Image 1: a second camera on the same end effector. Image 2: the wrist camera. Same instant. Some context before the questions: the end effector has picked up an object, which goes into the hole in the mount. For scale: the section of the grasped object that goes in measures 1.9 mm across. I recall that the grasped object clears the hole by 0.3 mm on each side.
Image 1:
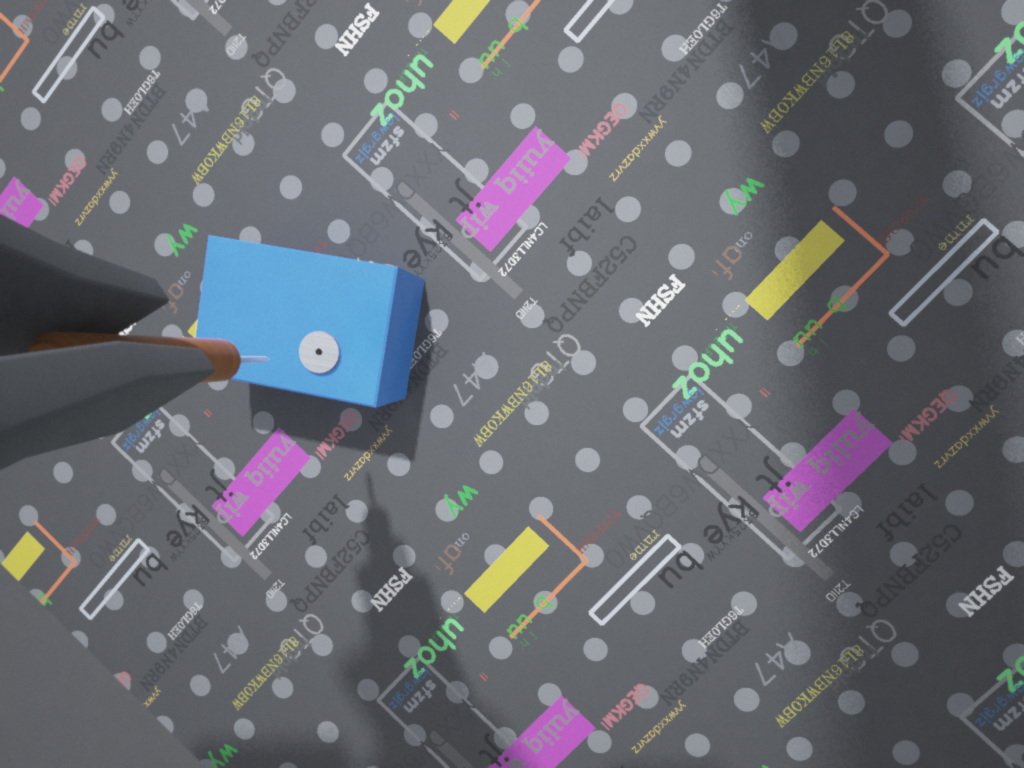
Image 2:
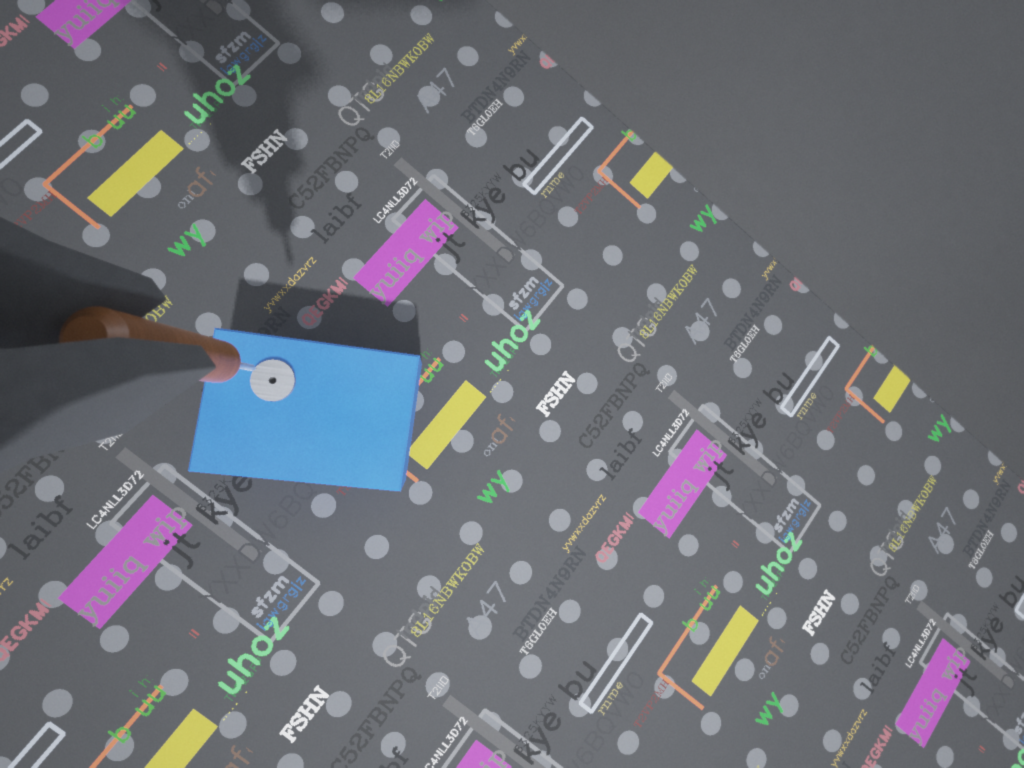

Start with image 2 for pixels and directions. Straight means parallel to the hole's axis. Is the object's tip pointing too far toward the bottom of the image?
No

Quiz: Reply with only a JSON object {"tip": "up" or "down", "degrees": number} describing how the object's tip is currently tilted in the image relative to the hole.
{"tip": "up", "degrees": 2}

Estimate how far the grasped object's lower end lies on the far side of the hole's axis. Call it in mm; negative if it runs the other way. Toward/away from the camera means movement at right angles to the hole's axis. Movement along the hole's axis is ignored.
-2.1

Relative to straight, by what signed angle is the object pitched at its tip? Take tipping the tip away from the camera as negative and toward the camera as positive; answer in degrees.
+3°

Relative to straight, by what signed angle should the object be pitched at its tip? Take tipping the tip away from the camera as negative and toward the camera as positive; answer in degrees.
-3°
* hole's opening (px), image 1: x=318, y=352
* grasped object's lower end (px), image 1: x=269, y=359
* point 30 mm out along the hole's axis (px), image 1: x=264, y=353
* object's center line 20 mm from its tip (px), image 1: x=225, y=359
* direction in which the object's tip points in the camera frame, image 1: [0.05, -0.04, 1.00]
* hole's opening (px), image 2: x=272, y=380
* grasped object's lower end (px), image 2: x=255, y=368
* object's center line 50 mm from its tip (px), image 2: x=146, y=347
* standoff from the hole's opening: 23.6 mm
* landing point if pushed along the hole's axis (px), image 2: x=280, y=374
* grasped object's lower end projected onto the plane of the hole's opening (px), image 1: x=311, y=357
